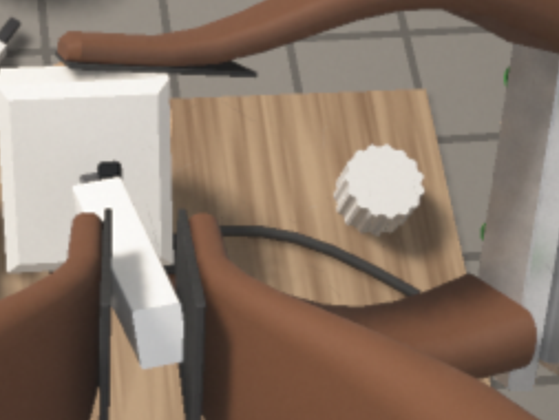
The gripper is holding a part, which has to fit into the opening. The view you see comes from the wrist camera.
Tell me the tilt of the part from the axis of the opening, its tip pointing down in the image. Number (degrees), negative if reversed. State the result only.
0.4
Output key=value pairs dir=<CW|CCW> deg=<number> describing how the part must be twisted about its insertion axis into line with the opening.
dir=CW deg=6.7
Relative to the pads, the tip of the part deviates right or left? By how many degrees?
Left, 7.9°
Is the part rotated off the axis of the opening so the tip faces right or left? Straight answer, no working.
Left
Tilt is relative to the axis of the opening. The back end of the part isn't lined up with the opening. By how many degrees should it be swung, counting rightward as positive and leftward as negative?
-4.6°
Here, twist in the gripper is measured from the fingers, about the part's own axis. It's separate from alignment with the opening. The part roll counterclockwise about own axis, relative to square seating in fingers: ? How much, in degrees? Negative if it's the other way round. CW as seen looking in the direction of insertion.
9.6
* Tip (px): (91, 189)
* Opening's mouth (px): (109, 179)
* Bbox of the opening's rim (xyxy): [96, 160, 122, 197]
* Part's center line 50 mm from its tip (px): (135, 283)
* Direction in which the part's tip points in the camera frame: [-0.14, -0.25, 0.96]
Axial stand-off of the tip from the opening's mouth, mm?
Hard to tell from nearly end-on: probably 0 to 20 mm. A look from the side would settle it.
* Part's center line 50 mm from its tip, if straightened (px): (104, 287)
